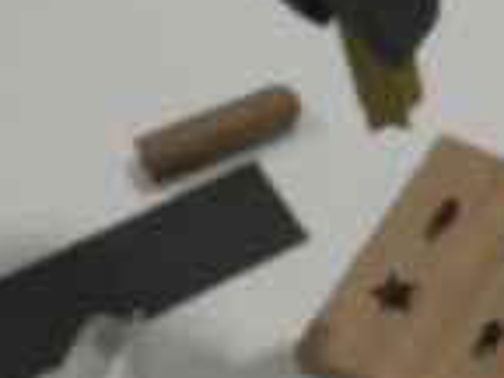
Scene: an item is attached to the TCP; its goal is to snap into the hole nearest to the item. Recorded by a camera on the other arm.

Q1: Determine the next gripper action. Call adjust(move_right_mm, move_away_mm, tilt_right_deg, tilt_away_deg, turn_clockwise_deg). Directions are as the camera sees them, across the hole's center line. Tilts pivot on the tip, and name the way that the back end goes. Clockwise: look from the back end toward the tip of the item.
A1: adjust(-0.3, 1.2, 8, 3, -9)
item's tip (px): (391, 110)
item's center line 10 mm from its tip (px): (382, 74)
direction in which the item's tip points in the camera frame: [0.16, 0.58, 0.80]
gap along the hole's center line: 63.6 mm
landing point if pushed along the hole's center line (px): (395, 299)
